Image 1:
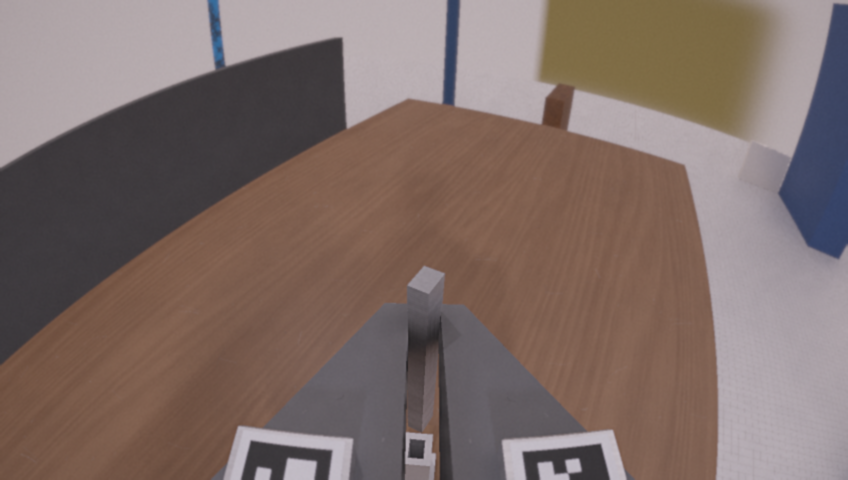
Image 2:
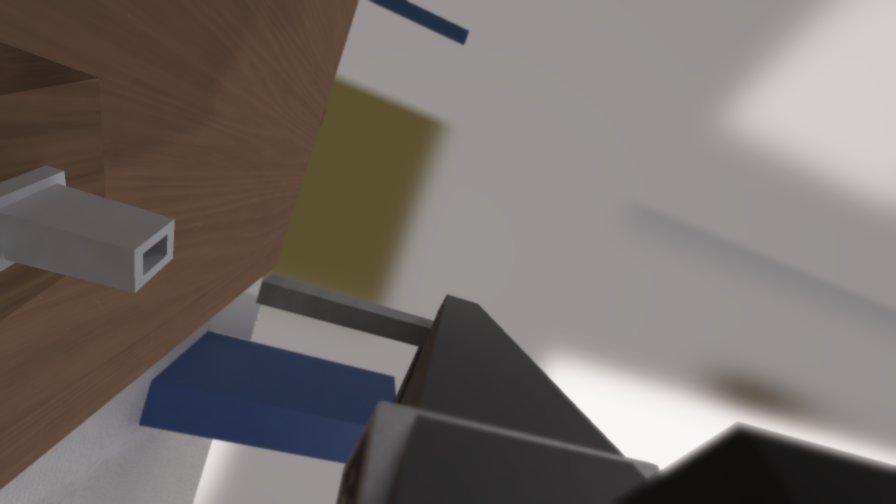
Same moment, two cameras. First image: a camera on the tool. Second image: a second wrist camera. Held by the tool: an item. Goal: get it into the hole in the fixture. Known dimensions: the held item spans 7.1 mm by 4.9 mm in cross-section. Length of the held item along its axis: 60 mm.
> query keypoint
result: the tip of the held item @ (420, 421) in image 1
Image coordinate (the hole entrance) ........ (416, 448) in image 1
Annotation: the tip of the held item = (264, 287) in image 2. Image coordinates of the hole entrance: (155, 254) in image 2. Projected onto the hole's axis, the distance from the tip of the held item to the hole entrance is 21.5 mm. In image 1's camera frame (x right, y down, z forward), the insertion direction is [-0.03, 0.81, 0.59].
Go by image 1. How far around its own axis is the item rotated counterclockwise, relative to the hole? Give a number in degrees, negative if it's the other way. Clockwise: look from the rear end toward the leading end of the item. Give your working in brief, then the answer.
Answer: Across its leading end, its midline runs from (413, 417) to (427, 424)
Matched to the hole, that would run from (412, 420) to (428, 421)
So it's rolled about 24° clockwise
Final answer: -24
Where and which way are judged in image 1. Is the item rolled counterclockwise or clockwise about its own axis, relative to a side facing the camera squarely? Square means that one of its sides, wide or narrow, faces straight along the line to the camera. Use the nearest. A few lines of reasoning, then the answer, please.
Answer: Across its leading end, its midline runs from (413, 417) to (427, 424)
Square to the camera, that would run from (412, 420) to (428, 421)
So it's rolled about 27° clockwise
Final answer: Clockwise
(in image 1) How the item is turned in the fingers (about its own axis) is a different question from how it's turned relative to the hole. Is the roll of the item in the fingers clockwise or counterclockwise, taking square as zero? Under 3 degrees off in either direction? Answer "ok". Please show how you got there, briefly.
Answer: Across its leading end, its midline runs from (413, 417) to (427, 424)
Square in the fingers, that would run from (412, 420) to (428, 421)
So it's rolled about 29° clockwise
Final answer: Clockwise
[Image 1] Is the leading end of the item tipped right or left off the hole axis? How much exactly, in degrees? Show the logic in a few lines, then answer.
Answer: Leading end at (420, 421)
50 mm back along its center line: (425, 312)
If it were straight, that would be at (425, 312)
The difference has a component of 0.0 px right
At about 4.53 px/mm, that's 0.0 / 4.53 = 0.0 mm
Its rear end leans asin(0.0 / 50) = 0° that way
Final answer: 0 degrees
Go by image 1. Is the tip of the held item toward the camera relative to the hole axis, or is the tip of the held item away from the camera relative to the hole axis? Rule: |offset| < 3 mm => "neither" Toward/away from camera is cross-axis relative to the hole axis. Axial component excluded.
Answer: neither
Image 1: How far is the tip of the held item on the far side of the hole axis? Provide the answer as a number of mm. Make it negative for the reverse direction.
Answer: 0.0
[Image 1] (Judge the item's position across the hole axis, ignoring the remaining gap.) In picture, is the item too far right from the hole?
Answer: Yes
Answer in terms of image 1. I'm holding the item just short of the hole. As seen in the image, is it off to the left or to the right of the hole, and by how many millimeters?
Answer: To the right, 0.9 mm
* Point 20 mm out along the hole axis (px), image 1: (417, 423)
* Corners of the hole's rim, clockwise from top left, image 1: (409, 438), (425, 440), (423, 459), (407, 457)
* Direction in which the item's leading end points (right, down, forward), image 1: [-0.03, 0.81, 0.59]
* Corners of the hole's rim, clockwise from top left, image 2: (143, 253), (167, 233), (166, 255), (143, 276)
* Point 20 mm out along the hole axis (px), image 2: (257, 283)
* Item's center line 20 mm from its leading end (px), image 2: (353, 312)
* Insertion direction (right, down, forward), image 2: [-0.92, -0.31, -0.22]
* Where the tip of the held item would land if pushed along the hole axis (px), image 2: (155, 257)
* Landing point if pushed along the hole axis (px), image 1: (419, 448)
